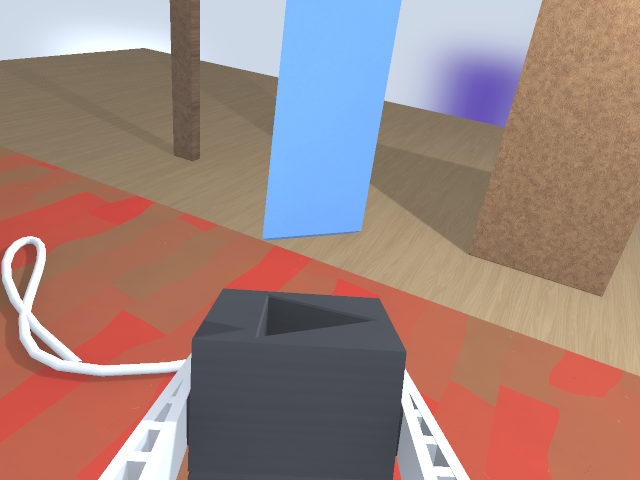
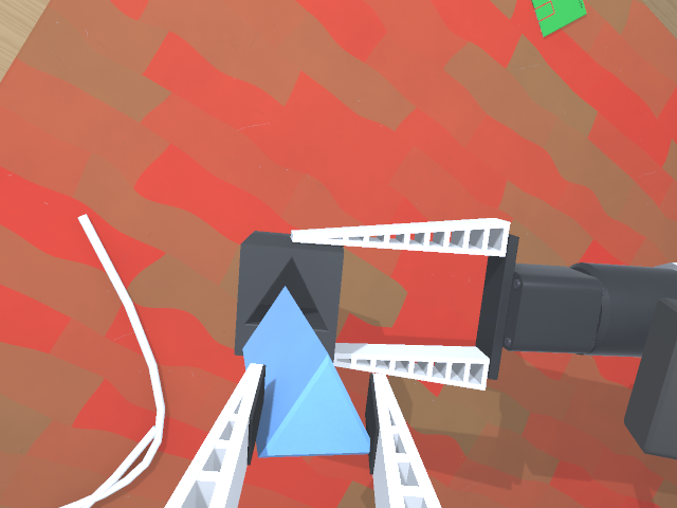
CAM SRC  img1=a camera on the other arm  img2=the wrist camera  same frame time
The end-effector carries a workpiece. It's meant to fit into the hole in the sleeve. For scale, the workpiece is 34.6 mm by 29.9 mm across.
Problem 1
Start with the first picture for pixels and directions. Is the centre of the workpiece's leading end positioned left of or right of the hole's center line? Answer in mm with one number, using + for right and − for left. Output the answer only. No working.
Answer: -2.7
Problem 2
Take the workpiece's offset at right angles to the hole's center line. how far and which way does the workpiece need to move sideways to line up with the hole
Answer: 2.7 mm right
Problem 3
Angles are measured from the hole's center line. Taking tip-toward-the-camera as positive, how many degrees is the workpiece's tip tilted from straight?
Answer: -11.5 degrees
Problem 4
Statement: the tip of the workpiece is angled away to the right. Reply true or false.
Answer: false
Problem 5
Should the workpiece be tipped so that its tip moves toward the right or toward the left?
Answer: Its tip should move toward the right.
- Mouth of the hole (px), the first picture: (301, 315)
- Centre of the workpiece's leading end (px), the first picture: (298, 226)
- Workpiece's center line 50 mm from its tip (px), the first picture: (319, 61)
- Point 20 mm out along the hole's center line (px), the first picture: (305, 255)
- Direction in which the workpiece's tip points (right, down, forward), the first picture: [-0.13, 0.92, 0.36]
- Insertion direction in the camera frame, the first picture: [-0.07, 0.98, 0.17]
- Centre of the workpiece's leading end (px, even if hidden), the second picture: (281, 327)
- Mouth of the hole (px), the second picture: (288, 304)
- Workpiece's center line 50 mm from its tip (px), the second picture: (297, 363)
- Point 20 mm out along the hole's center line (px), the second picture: (284, 316)
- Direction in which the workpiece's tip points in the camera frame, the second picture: [-0.22, -0.13, 0.97]
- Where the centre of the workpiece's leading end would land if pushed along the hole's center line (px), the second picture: (286, 309)
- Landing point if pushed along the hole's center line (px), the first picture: (292, 314)
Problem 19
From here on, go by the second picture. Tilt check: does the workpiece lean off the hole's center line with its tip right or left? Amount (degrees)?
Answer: Left, 10.7 deg
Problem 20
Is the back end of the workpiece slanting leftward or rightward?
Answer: It slants rightward.
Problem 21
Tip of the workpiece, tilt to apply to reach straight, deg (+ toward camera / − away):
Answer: 5.6°
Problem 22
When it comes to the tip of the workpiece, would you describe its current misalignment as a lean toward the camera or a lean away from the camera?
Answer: Away
